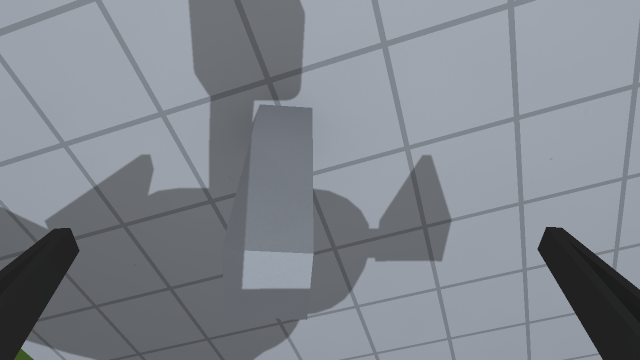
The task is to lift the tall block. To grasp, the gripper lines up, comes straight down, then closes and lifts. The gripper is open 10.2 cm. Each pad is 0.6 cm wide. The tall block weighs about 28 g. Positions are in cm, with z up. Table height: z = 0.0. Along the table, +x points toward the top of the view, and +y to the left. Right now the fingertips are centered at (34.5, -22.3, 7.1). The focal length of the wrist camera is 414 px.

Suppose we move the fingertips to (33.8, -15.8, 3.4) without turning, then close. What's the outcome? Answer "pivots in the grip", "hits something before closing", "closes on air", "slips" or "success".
hits something before closing
